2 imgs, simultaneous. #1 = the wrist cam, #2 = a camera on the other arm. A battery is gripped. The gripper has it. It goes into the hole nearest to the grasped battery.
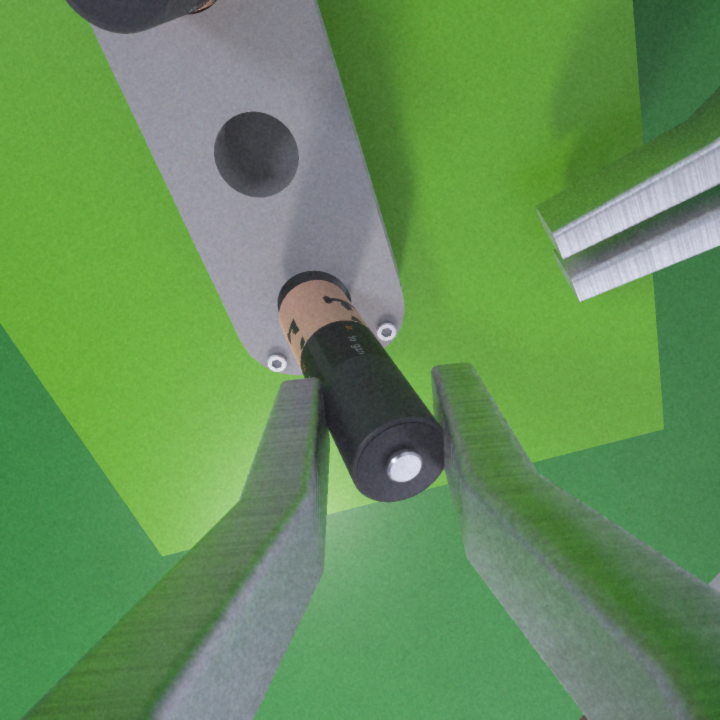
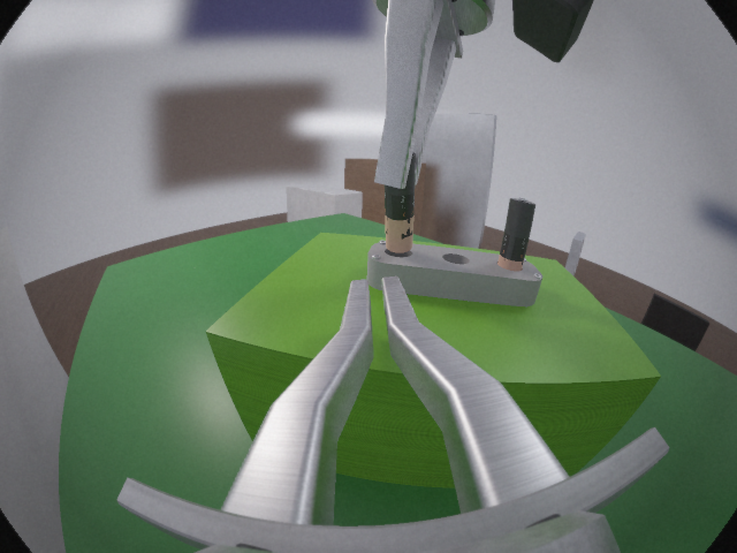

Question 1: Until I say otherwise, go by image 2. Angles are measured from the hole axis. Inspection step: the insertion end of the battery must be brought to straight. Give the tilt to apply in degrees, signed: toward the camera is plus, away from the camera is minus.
15°
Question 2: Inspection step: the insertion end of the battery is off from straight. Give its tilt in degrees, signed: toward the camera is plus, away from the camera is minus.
-15°
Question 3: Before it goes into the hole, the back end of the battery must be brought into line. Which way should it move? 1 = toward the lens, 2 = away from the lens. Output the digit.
2
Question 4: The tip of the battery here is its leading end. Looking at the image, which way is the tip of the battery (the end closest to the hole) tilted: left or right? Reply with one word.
right
